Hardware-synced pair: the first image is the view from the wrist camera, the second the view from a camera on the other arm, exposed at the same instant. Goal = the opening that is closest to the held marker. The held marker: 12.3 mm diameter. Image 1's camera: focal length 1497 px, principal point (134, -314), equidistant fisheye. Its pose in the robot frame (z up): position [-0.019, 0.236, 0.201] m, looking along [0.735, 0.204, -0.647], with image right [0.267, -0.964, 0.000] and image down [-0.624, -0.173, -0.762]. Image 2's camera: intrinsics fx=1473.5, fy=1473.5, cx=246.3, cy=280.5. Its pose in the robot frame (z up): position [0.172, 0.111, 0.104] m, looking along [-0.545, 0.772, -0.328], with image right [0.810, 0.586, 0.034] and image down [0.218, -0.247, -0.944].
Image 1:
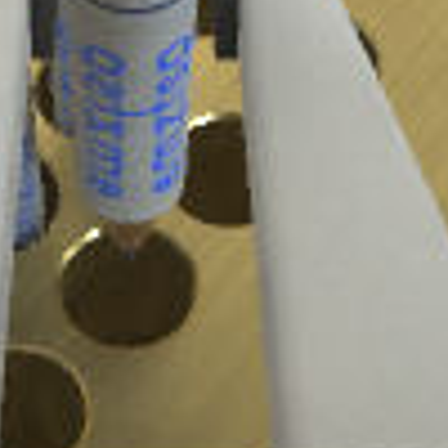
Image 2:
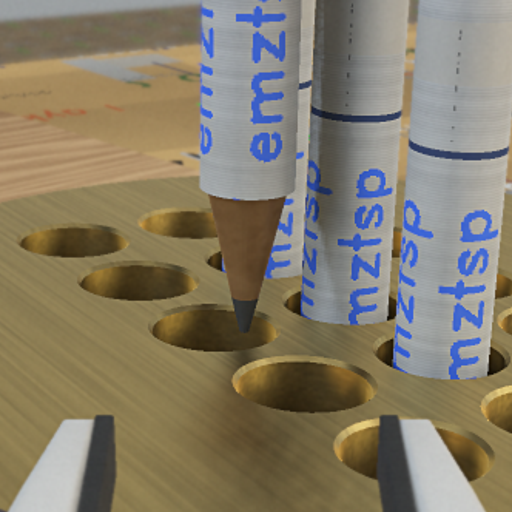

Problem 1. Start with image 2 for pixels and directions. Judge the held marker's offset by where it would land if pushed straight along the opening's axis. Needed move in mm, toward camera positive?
-1.6 mm
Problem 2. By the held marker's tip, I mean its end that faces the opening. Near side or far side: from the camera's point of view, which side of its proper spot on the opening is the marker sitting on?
Near side
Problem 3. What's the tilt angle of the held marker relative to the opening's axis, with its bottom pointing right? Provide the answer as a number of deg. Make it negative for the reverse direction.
+0.7
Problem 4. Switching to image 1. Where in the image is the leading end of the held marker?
(128, 255)
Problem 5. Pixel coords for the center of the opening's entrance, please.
(127, 286)
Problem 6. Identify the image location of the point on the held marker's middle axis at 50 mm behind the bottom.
(132, 20)
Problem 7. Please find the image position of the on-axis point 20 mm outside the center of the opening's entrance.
(127, 206)
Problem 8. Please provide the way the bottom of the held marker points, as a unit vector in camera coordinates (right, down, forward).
[-0.01, 0.76, 0.65]
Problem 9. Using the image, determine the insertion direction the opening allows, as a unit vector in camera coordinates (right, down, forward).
[0.00, 0.76, 0.65]
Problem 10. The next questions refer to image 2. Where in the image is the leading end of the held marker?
(244, 331)
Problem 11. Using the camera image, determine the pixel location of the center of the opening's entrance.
(214, 326)
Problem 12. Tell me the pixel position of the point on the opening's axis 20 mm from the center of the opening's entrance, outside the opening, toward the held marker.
(218, 182)
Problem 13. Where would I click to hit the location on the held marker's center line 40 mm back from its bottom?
(251, 30)
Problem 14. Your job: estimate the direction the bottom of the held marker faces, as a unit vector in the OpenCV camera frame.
[-0.02, 0.94, 0.33]
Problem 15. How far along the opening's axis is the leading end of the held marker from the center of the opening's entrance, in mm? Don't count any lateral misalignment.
0.2 mm
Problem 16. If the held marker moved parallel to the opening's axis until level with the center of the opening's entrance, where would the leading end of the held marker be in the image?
(244, 332)
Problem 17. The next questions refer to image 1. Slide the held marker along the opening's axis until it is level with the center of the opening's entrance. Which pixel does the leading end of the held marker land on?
(128, 255)
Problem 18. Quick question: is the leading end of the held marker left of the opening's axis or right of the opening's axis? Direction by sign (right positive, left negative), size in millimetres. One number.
+0.2
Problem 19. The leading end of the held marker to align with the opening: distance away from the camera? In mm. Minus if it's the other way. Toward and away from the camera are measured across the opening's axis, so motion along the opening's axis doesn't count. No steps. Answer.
-4.3
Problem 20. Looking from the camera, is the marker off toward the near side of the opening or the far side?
Far side
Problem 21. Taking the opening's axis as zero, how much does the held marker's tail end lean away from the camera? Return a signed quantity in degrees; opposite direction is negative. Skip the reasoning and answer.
-0.6
